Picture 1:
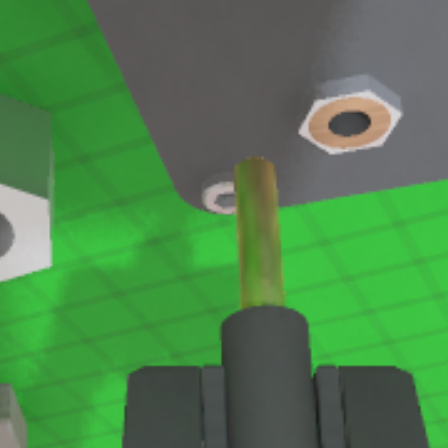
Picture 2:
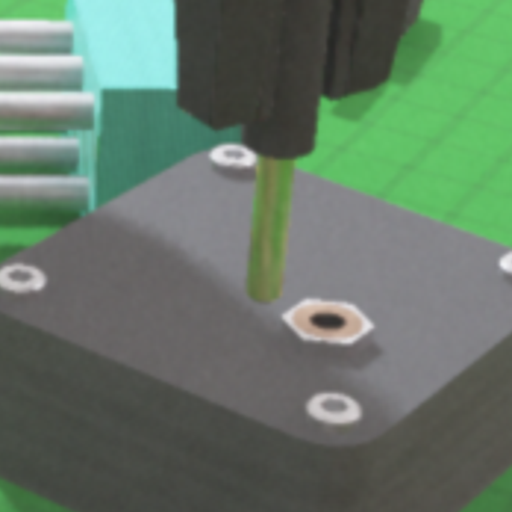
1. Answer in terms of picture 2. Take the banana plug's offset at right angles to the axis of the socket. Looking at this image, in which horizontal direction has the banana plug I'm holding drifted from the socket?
To the left.
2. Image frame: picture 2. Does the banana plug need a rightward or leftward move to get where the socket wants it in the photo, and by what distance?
Rightward, 7.3 mm
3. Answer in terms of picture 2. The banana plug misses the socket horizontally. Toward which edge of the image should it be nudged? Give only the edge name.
right
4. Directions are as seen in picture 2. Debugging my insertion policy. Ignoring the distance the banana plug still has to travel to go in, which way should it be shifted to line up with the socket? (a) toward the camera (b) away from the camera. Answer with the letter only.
b
